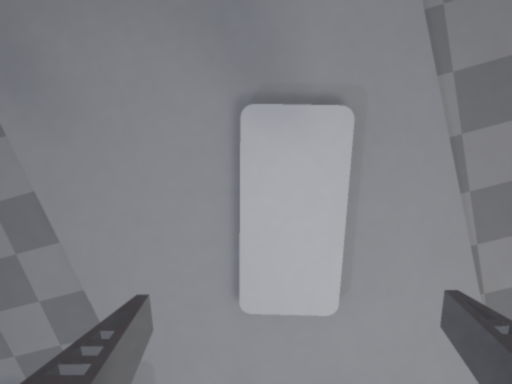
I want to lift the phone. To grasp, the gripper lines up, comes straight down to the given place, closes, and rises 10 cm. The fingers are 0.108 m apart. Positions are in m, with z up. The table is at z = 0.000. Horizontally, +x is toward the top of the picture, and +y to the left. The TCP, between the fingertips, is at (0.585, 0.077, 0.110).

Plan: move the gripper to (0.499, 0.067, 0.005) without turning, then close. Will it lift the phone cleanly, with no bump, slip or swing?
No.

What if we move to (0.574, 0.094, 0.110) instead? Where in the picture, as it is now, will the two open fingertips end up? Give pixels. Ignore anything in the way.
(108, 336) and (391, 333)

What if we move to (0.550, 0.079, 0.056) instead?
(181, 311) and (382, 308)

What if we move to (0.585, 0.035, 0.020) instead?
(262, 228) and (442, 225)

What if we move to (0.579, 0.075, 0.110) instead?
(157, 325) and (445, 321)
